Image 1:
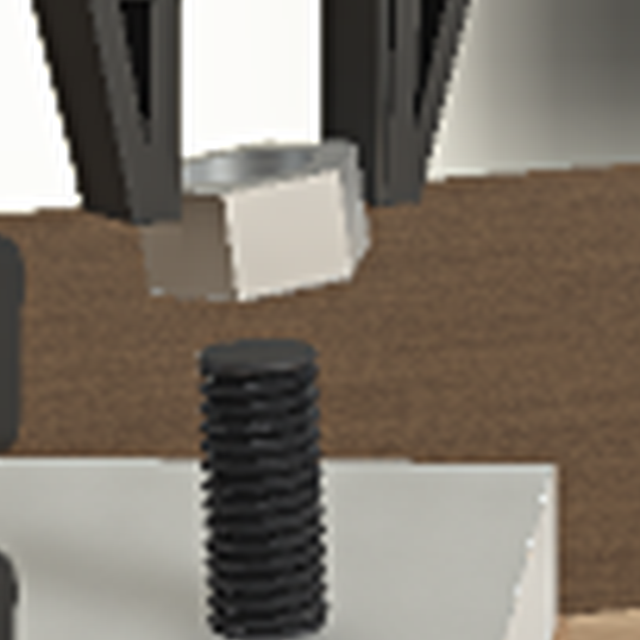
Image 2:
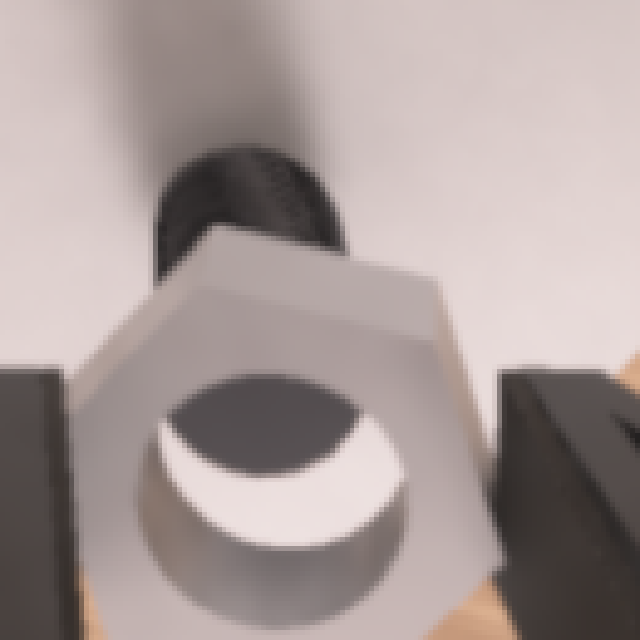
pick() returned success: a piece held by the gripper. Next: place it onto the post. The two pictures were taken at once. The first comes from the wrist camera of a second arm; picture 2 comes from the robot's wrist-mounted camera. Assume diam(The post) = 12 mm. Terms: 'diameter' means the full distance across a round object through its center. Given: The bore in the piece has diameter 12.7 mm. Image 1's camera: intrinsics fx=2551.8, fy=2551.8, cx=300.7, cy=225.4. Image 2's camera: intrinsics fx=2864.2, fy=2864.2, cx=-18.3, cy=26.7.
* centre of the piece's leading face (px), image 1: (261, 270)
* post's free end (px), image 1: (257, 351)
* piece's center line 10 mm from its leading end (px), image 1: (246, 167)
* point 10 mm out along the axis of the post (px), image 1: (253, 247)
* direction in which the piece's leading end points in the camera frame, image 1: [0.13, 0.96, 0.23]
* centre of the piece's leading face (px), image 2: (284, 428)
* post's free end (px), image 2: (263, 377)
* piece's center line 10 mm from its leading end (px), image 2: (270, 501)
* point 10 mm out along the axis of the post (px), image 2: (271, 443)
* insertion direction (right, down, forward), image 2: [0.06, -0.21, 0.98]
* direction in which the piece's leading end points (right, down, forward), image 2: [0.17, -0.21, 0.96]
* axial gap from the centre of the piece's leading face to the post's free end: 8 mm
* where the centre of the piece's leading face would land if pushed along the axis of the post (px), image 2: (277, 377)
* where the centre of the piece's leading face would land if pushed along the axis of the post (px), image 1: (264, 349)
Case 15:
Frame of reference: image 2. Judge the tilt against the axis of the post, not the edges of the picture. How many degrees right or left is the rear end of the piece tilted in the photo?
6° left.
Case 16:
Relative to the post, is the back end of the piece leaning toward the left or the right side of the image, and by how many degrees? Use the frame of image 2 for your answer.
Toward the left side, 6 degrees
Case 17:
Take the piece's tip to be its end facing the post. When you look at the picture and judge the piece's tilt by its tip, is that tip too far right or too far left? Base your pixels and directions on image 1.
The tip is too far right.
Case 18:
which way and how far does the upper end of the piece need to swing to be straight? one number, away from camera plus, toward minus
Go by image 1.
+3°
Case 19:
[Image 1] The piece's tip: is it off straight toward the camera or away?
Away, by 3°.
